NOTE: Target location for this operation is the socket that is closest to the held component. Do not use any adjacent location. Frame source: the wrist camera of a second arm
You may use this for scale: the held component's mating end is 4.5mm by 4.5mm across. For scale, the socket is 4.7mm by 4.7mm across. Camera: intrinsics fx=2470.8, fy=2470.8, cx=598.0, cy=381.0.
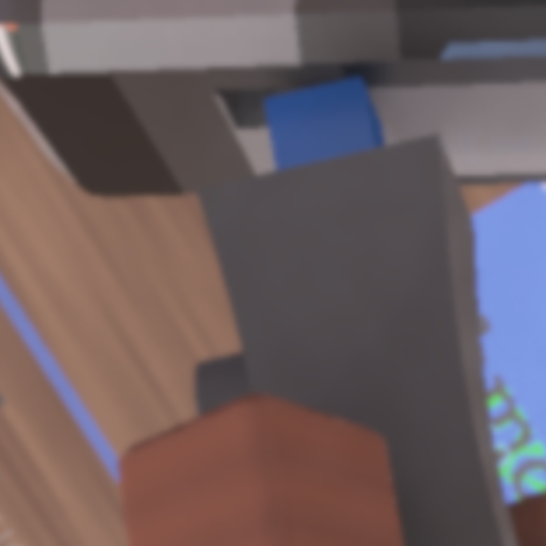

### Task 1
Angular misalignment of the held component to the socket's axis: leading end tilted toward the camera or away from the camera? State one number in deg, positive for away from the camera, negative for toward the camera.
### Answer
6
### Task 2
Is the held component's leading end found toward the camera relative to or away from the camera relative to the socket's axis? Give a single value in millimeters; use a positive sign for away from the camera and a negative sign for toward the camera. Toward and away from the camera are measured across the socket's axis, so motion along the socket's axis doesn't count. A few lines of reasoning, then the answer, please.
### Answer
Leading end at (323, 108), socket at (277, 108)
Gap along the axis ≈ 0.7 mm
Pushed straight in, it lands at (323, 94)
Its miss has a component of 15.5 px toward the camera
Scale that way ≈ 8.53 px/mm
Offset = 15.5 / 8.53 = 1.8 mm
Answer: -1.8
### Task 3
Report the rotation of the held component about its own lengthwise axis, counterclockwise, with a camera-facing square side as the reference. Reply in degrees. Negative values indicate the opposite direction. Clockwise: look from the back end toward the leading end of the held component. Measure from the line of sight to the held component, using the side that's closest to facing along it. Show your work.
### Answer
Across its leading end, its midline runs from (275, 119) to (371, 97)
Square to the camera, that would run from (274, 116) to (372, 100)
So it's rolled about 8° counterclockwise
Answer: 8
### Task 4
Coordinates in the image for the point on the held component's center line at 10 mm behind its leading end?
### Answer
(358, 309)
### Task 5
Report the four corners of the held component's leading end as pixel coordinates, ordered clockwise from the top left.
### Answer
(263, 97), (361, 74), (381, 119), (286, 141)
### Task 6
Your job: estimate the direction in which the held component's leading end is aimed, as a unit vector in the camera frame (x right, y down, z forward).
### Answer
[-0.19, -0.91, 0.36]
